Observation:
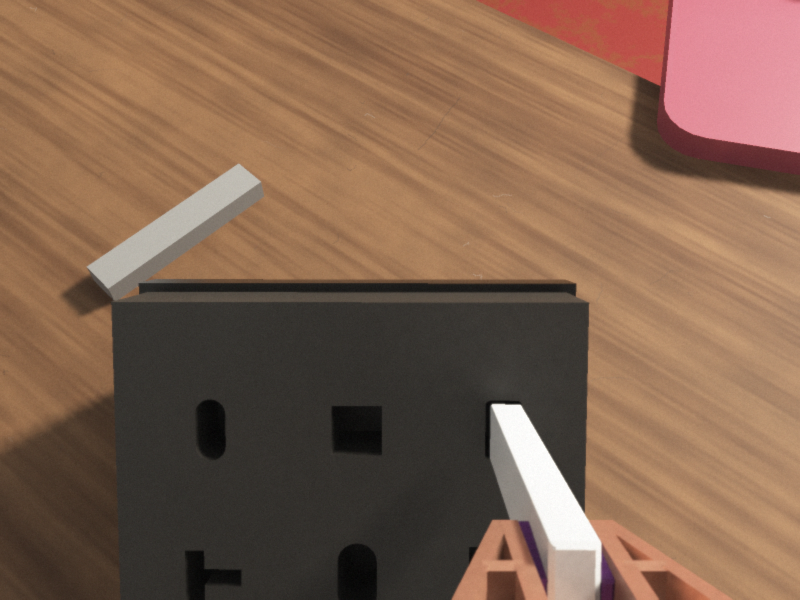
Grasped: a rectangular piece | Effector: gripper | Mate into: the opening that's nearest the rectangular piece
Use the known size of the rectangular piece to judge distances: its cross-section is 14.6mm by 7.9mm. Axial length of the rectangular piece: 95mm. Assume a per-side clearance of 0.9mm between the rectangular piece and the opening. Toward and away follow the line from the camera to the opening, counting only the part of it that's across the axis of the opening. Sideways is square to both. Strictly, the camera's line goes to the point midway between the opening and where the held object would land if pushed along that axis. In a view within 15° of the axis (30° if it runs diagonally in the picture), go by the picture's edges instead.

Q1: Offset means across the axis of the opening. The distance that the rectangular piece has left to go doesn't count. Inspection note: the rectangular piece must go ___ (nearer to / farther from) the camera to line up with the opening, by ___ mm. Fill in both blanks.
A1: Farther from, 1 mm
